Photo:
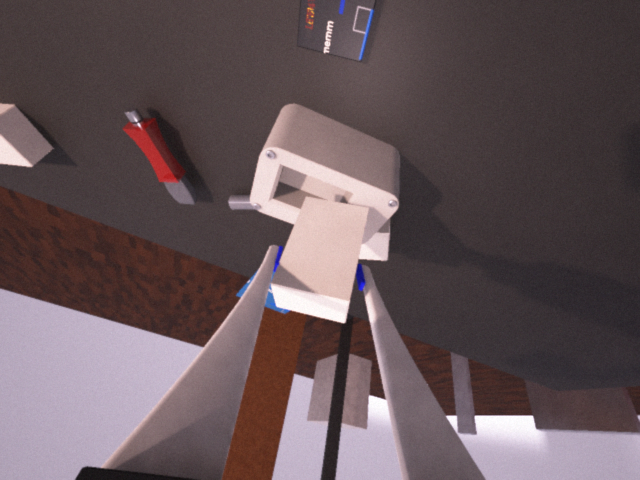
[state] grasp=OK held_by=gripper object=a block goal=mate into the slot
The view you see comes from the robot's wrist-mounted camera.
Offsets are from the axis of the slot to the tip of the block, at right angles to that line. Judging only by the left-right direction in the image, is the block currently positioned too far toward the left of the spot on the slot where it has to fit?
No
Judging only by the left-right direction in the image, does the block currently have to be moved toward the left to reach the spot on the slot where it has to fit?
Yes
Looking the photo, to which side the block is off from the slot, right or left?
Right
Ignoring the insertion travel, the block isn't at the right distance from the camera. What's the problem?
It's too far from the camera.
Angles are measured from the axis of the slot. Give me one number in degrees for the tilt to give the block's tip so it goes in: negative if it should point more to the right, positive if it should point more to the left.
+4.5°
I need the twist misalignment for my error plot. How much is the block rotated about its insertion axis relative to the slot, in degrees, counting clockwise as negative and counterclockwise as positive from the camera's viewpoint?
19.9°
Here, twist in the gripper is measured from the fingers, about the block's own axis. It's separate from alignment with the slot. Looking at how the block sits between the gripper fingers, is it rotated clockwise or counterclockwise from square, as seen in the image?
Counterclockwise
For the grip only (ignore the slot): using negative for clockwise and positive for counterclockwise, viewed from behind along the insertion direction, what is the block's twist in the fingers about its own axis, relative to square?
13.3°
